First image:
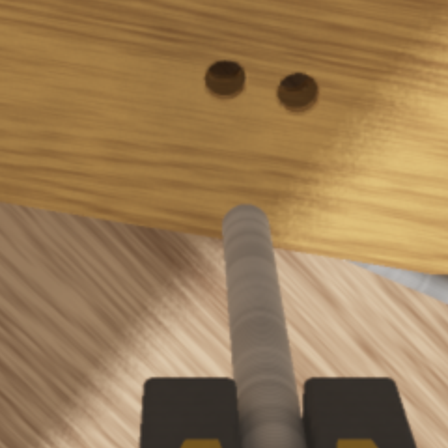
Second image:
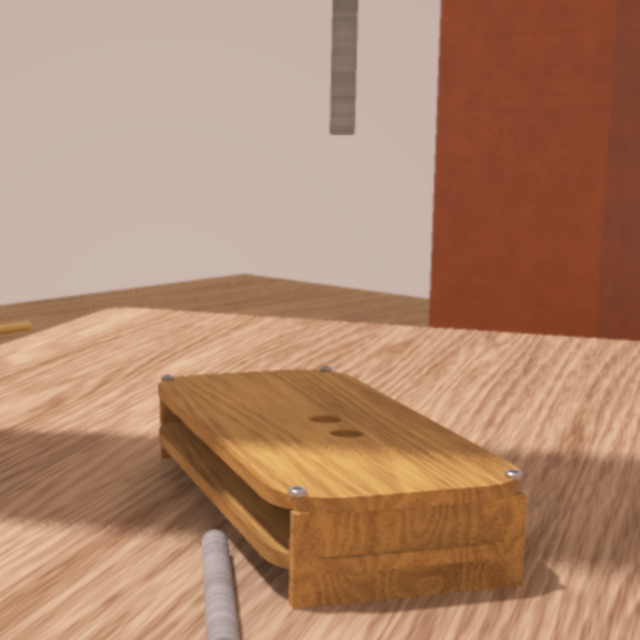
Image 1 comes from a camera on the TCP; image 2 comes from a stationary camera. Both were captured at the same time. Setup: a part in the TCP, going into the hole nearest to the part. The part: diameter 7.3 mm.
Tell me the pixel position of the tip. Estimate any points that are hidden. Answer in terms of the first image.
(245, 224)

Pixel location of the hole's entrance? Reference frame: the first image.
(225, 80)

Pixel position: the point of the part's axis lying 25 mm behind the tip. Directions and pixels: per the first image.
(255, 305)

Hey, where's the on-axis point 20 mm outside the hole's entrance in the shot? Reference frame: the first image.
(228, 109)

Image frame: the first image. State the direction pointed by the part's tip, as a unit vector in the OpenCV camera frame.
[0.00, -0.22, 0.98]

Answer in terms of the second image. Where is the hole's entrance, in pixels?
(325, 418)

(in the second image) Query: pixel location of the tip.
(342, 134)

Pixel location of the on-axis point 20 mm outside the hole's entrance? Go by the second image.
(327, 353)

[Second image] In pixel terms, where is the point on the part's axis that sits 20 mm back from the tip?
(343, 64)

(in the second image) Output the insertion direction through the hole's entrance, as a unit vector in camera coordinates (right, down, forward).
[0.00, 0.98, 0.19]

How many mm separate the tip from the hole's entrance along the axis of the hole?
84.4 mm

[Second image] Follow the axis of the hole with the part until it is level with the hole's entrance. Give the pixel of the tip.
(335, 417)

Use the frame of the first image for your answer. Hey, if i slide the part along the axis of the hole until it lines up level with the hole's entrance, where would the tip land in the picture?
(226, 66)

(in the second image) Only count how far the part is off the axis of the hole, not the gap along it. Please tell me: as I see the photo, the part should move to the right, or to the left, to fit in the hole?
To the left

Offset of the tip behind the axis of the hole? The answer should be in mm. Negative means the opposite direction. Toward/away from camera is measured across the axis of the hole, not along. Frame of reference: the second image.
1.6

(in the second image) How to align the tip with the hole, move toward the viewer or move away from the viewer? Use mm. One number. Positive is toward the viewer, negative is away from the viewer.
1.6
